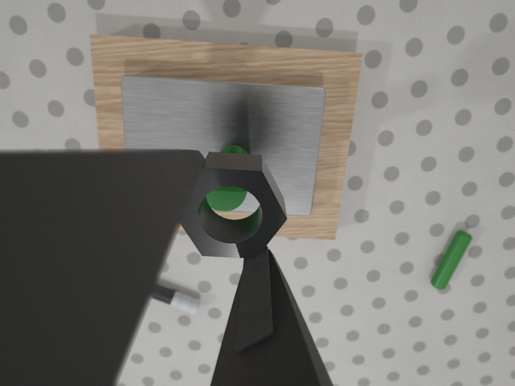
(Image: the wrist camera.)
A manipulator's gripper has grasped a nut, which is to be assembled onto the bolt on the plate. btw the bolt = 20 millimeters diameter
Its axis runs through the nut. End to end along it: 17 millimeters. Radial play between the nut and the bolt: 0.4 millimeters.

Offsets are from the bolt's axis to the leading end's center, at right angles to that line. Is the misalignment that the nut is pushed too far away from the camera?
No
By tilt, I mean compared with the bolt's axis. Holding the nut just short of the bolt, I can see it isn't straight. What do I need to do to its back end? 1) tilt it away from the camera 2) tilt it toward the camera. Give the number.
2
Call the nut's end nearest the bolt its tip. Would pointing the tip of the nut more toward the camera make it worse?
Yes
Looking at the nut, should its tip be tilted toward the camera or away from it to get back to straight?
away
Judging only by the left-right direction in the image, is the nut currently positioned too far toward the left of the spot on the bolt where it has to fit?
No
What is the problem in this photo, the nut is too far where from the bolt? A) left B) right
B
